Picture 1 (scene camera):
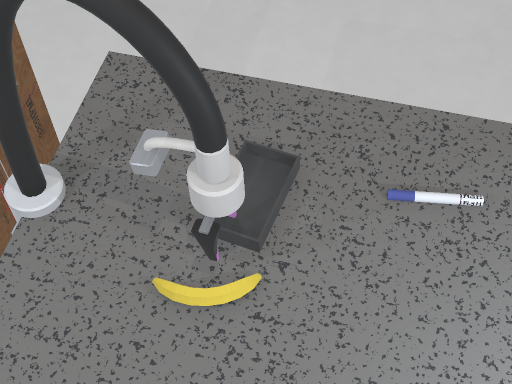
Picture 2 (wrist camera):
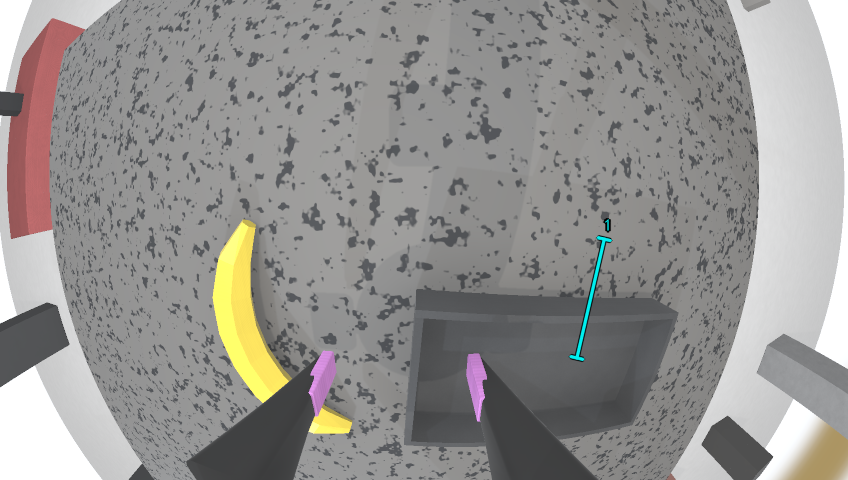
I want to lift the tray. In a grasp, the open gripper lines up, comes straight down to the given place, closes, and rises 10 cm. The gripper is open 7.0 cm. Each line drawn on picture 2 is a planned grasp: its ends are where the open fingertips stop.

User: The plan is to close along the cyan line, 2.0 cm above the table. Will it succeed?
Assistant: Yes.

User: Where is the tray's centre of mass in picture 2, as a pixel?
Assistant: [544, 370]
